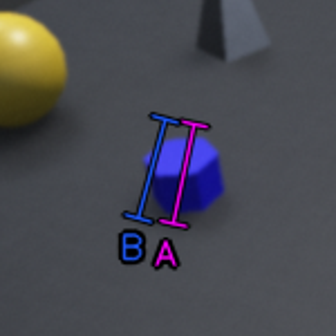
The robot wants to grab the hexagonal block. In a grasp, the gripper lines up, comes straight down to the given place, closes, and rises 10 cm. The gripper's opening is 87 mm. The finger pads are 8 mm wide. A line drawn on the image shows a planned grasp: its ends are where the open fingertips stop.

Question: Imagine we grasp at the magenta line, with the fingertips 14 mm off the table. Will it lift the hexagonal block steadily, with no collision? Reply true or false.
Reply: true
